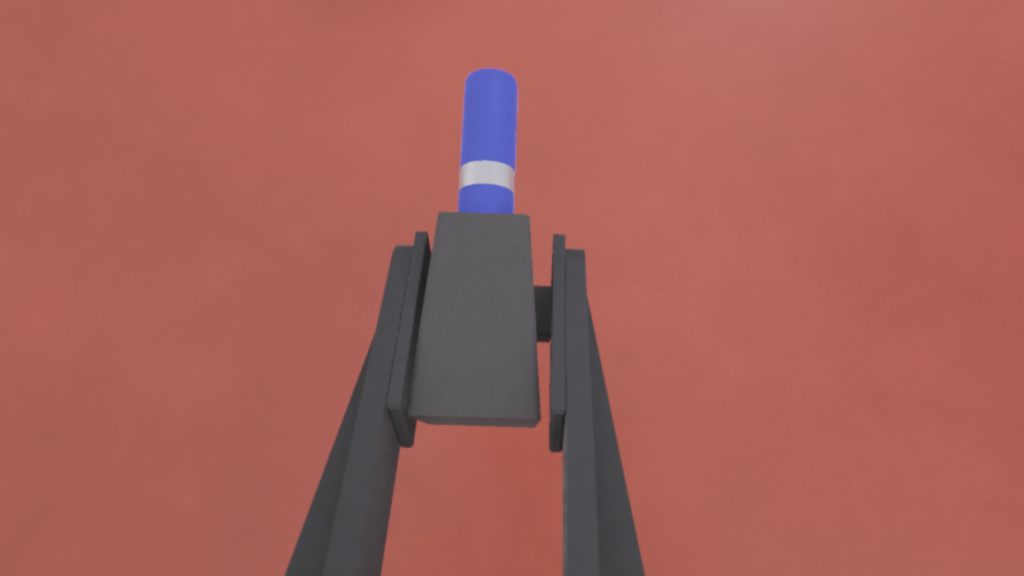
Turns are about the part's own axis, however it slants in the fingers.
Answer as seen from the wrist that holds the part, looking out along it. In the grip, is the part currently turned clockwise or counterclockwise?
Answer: Clockwise
